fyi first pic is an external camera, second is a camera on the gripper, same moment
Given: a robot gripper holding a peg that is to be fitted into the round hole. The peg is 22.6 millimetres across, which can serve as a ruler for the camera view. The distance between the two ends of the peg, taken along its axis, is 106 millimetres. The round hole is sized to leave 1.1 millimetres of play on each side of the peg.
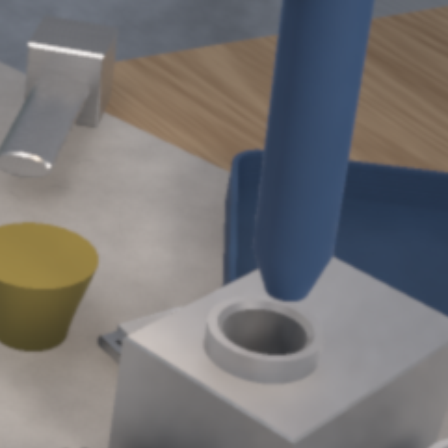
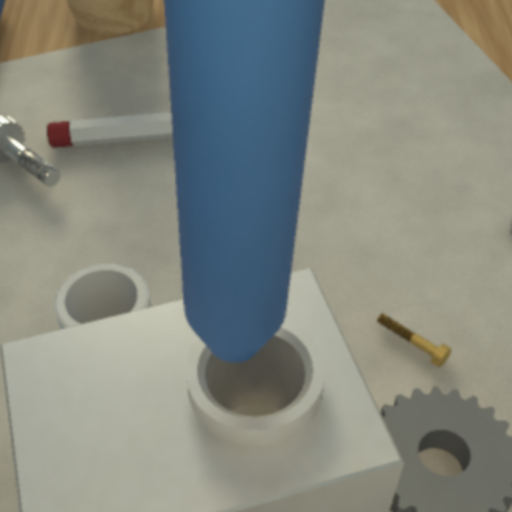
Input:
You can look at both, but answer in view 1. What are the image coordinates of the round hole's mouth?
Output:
(265, 327)

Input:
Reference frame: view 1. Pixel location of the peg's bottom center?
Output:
(286, 290)

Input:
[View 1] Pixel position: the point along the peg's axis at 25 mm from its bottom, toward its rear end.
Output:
(297, 212)

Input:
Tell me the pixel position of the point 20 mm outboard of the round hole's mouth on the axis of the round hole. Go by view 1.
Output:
(278, 268)

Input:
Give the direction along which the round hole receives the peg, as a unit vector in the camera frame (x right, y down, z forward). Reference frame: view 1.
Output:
[-0.08, 0.76, 0.64]

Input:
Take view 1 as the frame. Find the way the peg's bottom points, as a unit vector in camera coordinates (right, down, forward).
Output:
[-0.02, 0.77, 0.64]

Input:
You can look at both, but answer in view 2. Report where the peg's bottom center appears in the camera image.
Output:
(234, 340)

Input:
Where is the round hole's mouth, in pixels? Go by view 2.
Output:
(254, 368)

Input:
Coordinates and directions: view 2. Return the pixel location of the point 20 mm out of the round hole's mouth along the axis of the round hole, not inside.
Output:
(253, 319)

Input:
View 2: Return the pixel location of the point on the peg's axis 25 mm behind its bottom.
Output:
(236, 273)

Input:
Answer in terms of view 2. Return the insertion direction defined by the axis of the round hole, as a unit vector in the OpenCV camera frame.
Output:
[0.05, 0.61, 0.79]

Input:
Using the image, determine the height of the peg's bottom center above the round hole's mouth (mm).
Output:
11.7 mm

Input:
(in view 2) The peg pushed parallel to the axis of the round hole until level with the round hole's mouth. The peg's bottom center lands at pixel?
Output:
(235, 367)

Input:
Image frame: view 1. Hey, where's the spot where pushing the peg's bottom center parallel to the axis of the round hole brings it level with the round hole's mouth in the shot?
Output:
(279, 324)

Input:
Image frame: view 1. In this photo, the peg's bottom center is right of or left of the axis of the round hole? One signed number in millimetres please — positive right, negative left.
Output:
3.7

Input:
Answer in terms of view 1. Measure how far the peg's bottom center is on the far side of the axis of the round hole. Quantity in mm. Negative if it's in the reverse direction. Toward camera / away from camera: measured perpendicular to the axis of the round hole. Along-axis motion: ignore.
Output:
2.9

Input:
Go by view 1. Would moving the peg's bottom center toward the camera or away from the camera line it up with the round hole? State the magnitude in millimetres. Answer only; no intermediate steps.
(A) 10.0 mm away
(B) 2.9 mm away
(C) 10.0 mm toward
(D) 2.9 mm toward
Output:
D

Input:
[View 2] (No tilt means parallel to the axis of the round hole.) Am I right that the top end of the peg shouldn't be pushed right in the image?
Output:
Yes

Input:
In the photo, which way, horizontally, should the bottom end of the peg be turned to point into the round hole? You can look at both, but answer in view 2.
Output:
Right
